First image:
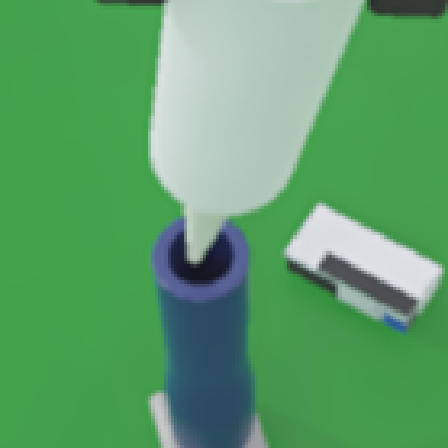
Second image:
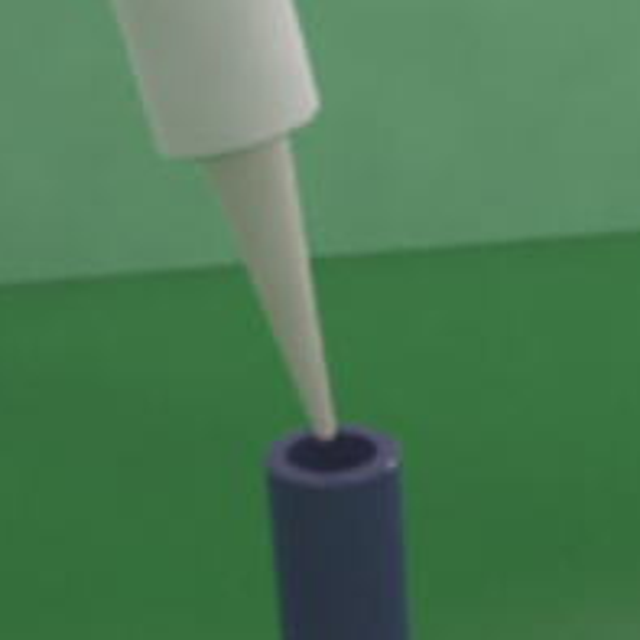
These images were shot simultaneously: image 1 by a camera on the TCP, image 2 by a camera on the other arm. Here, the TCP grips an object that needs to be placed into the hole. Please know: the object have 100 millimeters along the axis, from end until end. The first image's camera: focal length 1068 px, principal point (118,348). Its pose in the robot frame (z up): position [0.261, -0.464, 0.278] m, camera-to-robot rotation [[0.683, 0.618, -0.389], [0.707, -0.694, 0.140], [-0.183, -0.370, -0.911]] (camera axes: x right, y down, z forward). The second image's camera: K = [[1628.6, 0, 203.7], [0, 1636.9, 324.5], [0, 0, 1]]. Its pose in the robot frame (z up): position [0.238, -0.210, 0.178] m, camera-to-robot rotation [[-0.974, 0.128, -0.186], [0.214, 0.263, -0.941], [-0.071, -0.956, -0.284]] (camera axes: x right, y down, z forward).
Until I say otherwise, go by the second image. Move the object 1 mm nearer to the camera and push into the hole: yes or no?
No. Tilt the object's rear end 10.4 deg to the right and 2.3 deg further from the camera, pivoting on its tip. Then make that move, and push it straight in.
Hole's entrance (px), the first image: (200,255)
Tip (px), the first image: (194,256)
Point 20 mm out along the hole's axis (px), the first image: (197,200)
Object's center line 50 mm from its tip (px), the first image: (226,134)
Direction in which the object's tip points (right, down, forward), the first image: [-0.02, 0.26, 0.96]
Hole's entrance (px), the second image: (331,452)
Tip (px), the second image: (326,434)
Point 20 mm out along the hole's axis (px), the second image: (321,316)
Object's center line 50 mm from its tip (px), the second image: (228,93)
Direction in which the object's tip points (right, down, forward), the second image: [0.28, 0.88, 0.38]
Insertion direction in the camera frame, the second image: [0.10, 0.93, 0.36]
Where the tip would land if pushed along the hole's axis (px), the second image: (327,447)
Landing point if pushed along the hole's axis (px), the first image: (195,261)
